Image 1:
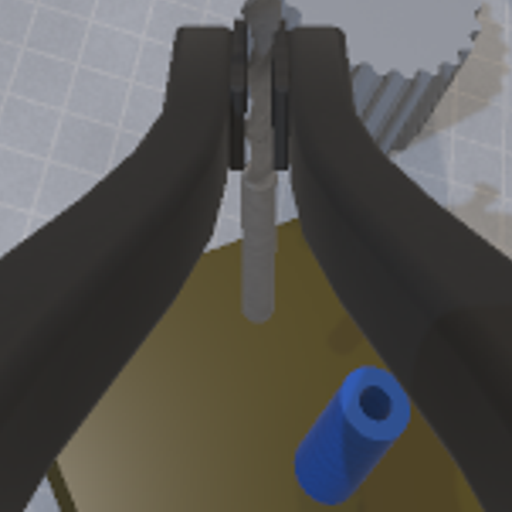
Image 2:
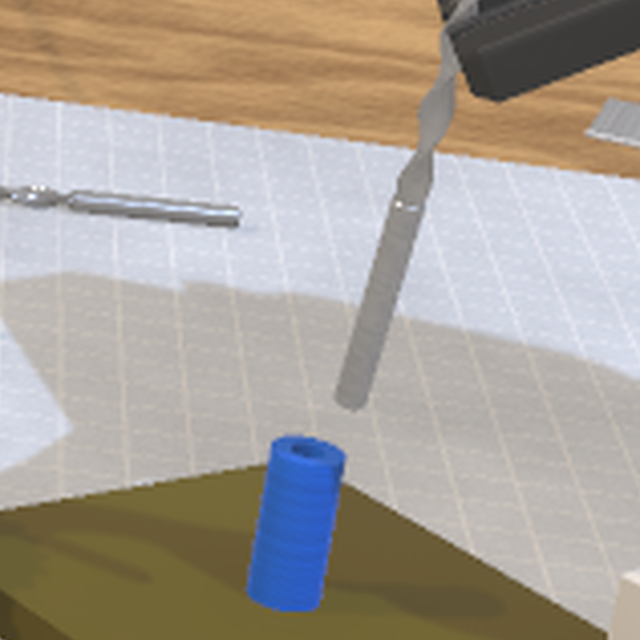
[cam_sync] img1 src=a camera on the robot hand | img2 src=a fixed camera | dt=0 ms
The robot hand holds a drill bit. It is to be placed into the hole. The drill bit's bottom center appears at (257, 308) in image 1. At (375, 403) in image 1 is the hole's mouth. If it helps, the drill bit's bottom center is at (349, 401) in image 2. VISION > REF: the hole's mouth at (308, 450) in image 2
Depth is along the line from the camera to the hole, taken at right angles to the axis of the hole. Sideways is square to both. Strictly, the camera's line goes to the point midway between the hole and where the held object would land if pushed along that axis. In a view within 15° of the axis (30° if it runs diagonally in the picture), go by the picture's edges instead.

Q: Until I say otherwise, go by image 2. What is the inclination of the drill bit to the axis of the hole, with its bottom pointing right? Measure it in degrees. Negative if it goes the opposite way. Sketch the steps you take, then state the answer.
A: Bottom at (349, 401)
30 mm back along its center line: (423, 154)
If it were straight, that would be at (400, 115)
The difference has a component of 27.9 px right
At about 10.58 px/mm, that's 27.9 / 10.58 = 2.6 mm
Its back end leans asin(2.6 / 30) = 5° that way, so its bottom points left
Answer: -5
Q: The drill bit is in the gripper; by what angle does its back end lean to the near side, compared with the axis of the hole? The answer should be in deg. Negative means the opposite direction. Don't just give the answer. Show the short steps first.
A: If it were straight, the drill bit would be seen about 70° from end-on
It's seen about 54° from end-on
Its back end leans 70 - 54 = 16° to the near side, so its bottom points to the far side
Answer: 16
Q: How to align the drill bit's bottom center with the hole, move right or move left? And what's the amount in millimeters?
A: 3.2 mm left
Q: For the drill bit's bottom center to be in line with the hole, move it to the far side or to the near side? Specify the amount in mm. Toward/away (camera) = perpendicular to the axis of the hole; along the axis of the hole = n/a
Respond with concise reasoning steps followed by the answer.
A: Image 2: bottom at (349, 401), hole at (308, 450)
Image 1: bottom at (257, 308), hole at (375, 403)
Let g be the gap along the axis, d the offset away from image 2's camera, and s the offset to the right in image 2
s ≈ 3.2 mm
In image 2 it looks 5.5 mm out along the axis: 0.93 g + 0.36 d = 5.5
In image 1 it looks -14.6 mm across the axis (right is positive): 0.93 d + 0.36 s = -14.6
Solving: g = 12.5 mm, d = -16.9 mm
Answer: 16.9 mm to the far side
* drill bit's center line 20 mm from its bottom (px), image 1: (259, 201)
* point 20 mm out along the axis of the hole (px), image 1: (442, 314)
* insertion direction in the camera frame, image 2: [-0.12, 0.95, 0.30]
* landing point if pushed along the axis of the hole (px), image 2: (328, 516)
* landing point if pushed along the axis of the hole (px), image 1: (224, 365)
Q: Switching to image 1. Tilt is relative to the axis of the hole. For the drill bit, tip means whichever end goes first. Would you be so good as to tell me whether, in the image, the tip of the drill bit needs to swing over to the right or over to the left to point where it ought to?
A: It needs to swing 13° over to the left.
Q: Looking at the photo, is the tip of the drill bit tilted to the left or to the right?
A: To the right.
